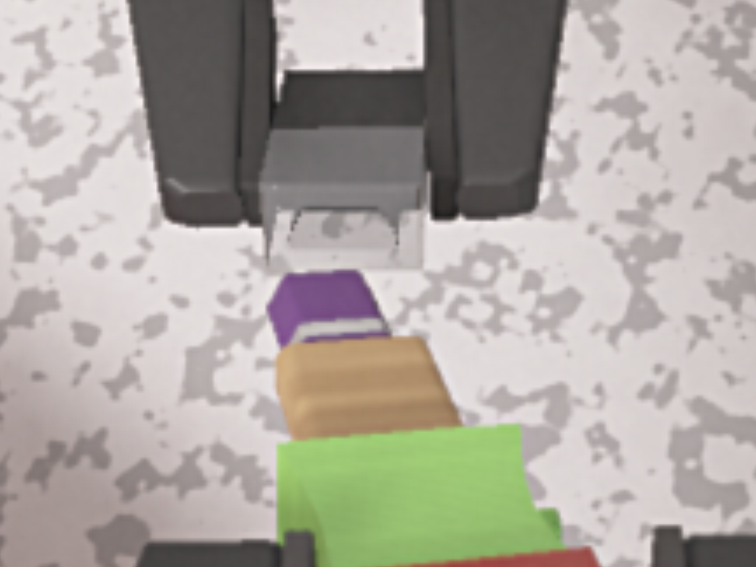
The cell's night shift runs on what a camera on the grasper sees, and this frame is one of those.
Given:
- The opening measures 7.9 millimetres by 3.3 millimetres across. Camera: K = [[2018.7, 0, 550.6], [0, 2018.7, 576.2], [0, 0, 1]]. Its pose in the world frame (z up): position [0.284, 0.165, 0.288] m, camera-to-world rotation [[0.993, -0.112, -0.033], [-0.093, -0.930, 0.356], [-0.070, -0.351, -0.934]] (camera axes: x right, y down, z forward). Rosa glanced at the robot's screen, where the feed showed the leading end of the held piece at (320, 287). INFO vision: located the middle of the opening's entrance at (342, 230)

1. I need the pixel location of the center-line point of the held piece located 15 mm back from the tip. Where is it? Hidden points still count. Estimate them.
(369, 412)
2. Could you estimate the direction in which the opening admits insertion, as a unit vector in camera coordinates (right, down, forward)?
[-0.04, -0.55, 0.83]
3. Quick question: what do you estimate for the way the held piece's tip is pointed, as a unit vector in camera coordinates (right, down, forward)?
[-0.27, -0.59, 0.76]
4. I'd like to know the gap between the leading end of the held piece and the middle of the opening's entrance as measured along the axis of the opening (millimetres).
17.4
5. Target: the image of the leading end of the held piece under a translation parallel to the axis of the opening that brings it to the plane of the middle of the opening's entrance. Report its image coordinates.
(335, 180)
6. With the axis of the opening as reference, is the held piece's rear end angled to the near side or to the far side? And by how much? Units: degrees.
1° to the far side
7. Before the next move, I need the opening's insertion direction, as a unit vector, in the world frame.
[0.00, 0.81, -0.58]
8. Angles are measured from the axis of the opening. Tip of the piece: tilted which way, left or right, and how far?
14° to the left
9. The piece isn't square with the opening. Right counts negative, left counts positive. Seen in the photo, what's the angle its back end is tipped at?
-14°
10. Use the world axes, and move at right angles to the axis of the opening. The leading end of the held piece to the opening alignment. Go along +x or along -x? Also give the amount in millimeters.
0.2 mm -x
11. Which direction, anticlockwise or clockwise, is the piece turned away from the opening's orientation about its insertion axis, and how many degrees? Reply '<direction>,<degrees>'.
clockwise,4
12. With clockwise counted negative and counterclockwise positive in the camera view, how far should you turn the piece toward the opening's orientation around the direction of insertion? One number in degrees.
+4°
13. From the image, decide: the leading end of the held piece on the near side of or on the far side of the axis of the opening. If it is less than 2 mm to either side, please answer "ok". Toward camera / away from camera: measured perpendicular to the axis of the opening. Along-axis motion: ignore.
near side
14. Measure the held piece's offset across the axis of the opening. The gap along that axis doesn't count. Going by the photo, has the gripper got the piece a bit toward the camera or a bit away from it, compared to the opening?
A bit toward the camera, 3.7 mm.
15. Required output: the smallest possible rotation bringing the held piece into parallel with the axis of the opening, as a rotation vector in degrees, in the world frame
[-5, -8, -11]
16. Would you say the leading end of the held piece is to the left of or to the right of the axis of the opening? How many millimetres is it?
0.9 mm left
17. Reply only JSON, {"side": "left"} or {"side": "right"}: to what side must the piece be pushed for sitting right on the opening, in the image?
{"side": "right"}
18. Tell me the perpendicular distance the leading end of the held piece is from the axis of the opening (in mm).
3.8
